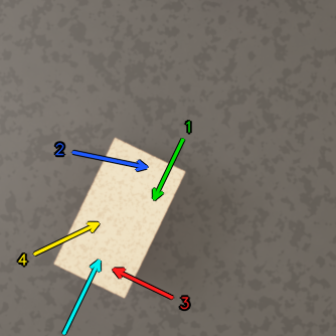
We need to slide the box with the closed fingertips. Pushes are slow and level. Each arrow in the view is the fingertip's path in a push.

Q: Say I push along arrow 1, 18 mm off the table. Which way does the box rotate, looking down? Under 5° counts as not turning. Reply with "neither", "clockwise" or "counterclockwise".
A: clockwise
